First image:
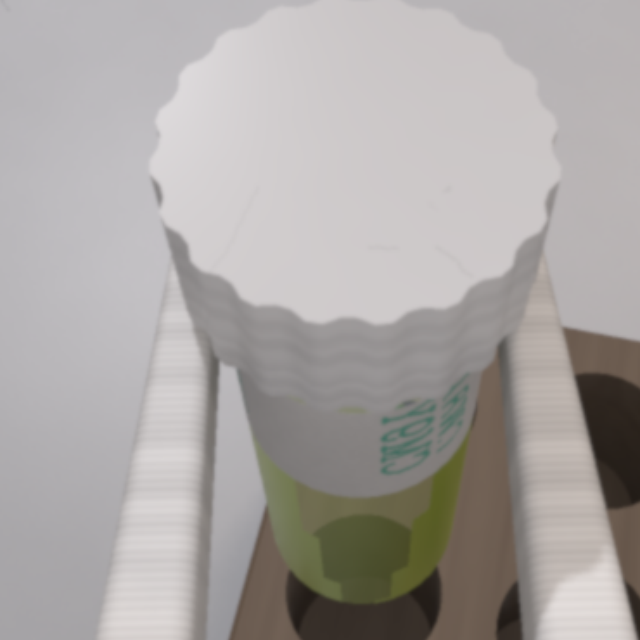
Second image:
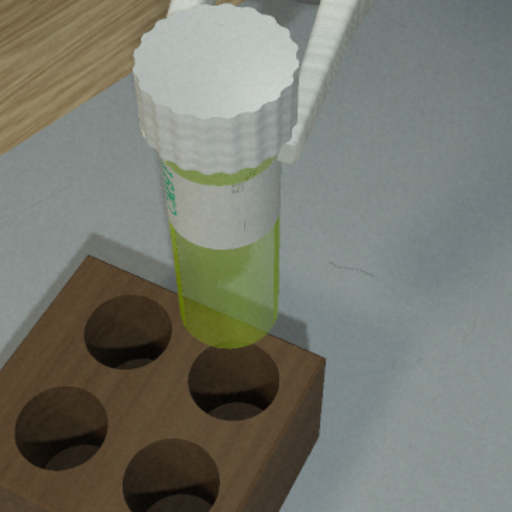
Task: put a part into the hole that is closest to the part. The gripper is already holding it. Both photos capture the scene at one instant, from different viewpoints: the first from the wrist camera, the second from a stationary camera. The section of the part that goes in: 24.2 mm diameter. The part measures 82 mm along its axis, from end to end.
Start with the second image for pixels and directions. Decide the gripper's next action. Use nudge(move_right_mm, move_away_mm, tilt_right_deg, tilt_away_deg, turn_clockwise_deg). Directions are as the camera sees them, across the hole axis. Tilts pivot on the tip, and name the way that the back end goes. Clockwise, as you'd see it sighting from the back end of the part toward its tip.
nudge(0.1, 0.3, 0, 0, 0)
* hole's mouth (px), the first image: [363, 590]
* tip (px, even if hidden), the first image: [362, 514]
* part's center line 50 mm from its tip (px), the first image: [359, 343]
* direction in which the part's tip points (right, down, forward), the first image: [0.01, 0.53, 0.85]
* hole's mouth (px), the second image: [233, 379]
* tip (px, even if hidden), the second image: [229, 308]
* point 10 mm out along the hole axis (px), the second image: [232, 361]
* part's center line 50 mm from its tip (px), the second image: [222, 174]
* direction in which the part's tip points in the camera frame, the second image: [0.04, 0.59, 0.81]
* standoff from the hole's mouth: 35.8 mm
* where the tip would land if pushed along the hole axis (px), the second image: [233, 380]
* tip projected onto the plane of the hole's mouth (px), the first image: [363, 588]
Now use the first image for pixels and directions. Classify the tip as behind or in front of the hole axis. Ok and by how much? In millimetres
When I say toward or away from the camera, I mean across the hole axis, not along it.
behind, 0.3 mm
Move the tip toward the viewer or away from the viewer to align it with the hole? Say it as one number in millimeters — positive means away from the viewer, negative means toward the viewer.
-0.3
